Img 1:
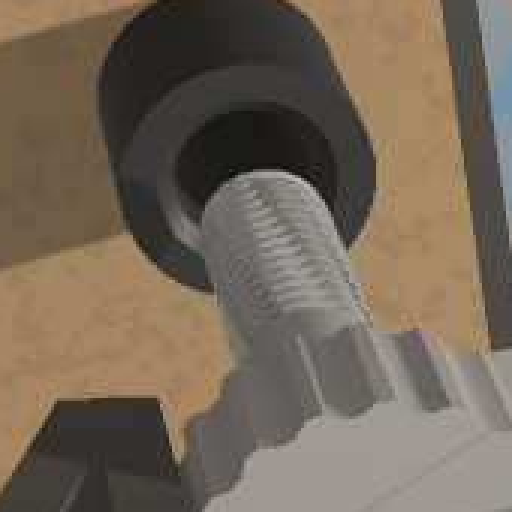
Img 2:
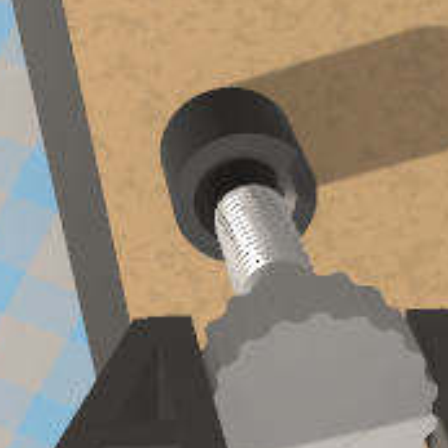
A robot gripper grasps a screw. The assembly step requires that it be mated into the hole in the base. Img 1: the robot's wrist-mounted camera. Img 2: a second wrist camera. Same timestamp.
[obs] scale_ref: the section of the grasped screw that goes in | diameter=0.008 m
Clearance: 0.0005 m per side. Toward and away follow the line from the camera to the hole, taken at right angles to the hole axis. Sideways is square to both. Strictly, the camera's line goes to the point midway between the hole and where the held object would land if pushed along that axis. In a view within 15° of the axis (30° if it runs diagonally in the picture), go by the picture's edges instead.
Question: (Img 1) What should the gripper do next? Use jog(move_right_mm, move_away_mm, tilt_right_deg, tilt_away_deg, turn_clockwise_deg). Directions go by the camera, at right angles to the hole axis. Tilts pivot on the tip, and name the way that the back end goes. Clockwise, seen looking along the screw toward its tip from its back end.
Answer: jog(0.0, -0.5, 0, 0, 0)
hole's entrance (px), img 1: (248, 183)
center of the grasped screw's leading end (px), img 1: (263, 226)
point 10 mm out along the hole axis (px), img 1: (274, 256)
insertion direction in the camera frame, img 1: [0.00, -0.34, 0.94]
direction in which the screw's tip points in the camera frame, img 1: [0.00, -0.34, 0.94]
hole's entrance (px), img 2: (245, 199)
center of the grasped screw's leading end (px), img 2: (250, 216)
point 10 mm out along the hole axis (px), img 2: (259, 241)
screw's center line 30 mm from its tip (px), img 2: (304, 367)
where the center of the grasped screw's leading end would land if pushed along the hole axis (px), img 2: (243, 195)
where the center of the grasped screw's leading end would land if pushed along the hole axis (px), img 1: (250, 189)
